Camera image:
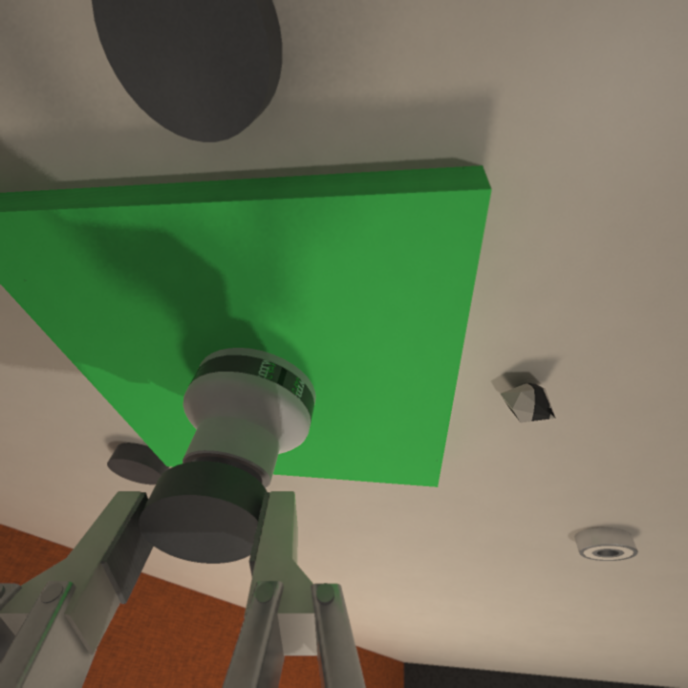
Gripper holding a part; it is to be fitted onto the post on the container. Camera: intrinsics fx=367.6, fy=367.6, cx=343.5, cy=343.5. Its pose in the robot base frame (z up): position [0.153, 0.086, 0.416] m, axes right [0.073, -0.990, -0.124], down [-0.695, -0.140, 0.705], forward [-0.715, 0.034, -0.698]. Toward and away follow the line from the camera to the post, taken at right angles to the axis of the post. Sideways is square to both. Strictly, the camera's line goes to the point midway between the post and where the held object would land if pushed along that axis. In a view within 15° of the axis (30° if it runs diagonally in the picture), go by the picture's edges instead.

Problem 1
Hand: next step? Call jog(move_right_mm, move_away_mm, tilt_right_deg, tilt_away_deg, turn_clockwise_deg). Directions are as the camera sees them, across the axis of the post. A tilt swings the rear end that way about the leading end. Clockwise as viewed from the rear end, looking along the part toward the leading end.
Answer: jog(1.4, 1.7, -2, 14, 0)
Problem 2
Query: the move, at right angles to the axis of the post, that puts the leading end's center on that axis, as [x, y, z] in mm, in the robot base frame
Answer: [-2.0, -0.8, 0.0]
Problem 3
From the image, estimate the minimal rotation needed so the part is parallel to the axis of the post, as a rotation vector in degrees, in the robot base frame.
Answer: [-6, -13, 0]
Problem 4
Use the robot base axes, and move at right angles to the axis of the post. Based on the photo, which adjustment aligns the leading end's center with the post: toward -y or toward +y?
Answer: -y
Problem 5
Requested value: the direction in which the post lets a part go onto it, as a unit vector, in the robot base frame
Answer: [0.00, 0.00, -1.00]
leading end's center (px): (213, 497)
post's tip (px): (226, 474)
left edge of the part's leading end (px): (156, 484)
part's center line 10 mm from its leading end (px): (205, 524)
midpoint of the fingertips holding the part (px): (211, 512)
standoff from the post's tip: 9.6 mm
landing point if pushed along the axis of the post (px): (223, 471)
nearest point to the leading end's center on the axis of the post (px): (217, 500)
